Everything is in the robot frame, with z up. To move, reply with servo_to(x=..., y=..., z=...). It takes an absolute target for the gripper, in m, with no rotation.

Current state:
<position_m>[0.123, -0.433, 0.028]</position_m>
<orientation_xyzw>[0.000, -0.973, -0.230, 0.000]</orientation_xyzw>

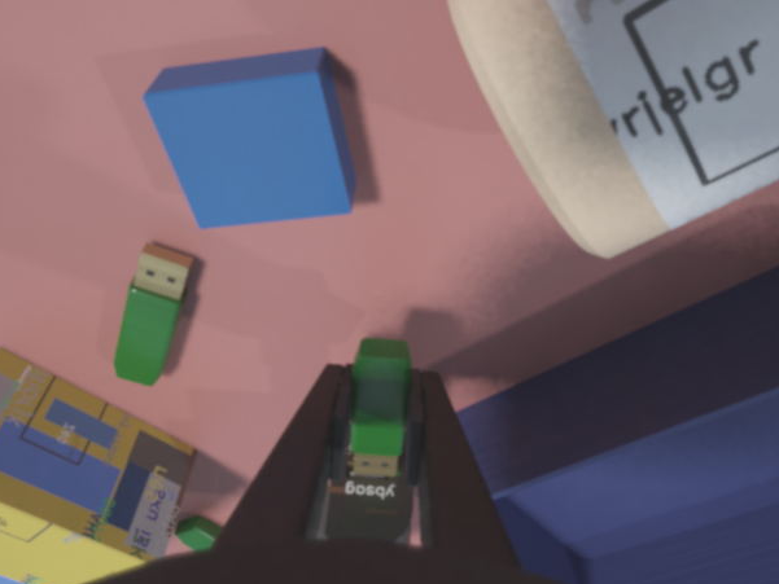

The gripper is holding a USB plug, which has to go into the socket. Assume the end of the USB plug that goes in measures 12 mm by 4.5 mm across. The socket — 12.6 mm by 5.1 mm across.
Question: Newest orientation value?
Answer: [0.000, -0.973, -0.230, 0.000]
